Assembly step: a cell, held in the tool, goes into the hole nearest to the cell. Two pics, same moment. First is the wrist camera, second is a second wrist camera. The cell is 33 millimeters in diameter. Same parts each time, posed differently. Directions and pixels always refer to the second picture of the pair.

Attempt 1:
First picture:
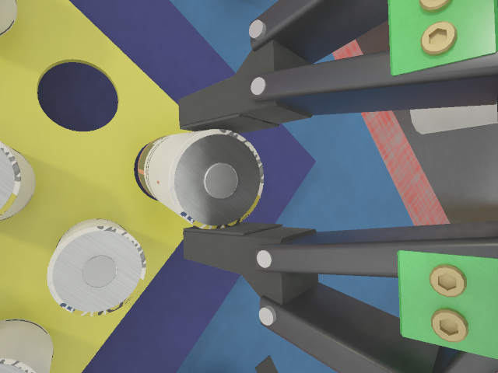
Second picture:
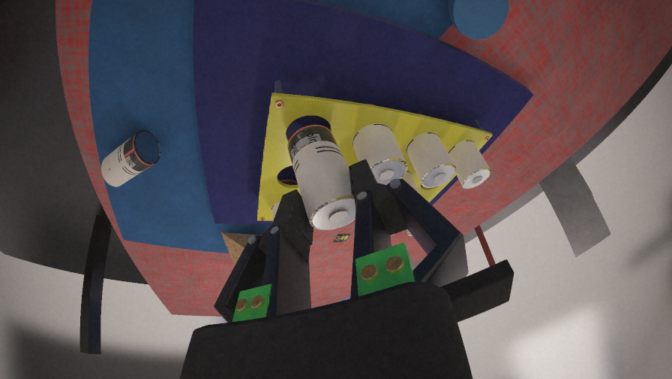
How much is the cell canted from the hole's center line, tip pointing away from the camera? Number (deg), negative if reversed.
2

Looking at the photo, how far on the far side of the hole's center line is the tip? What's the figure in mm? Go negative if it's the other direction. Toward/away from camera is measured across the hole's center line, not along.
0.0

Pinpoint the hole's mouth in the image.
(308,133)

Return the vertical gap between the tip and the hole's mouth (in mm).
10.2 mm

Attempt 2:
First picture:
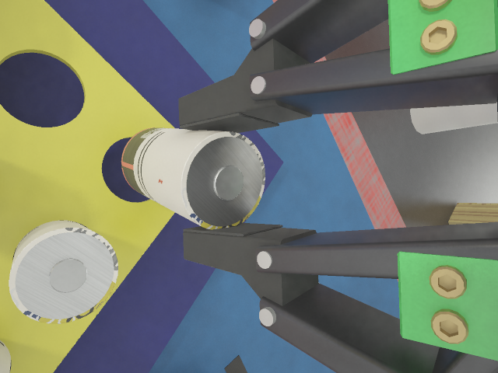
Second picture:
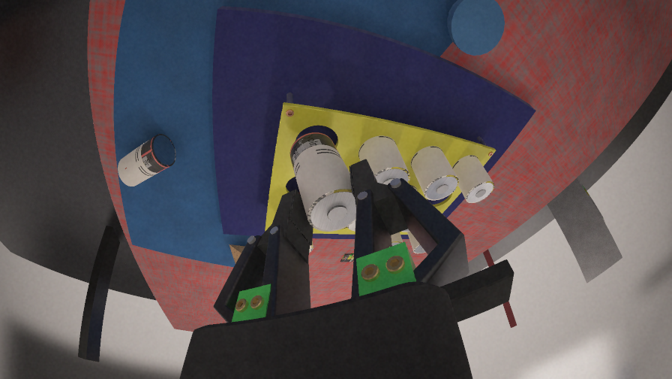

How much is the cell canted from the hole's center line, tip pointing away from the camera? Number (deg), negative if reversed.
7

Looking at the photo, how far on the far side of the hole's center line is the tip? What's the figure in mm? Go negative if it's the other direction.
-3.7

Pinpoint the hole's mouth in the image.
(316,142)

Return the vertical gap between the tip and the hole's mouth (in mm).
14.0 mm
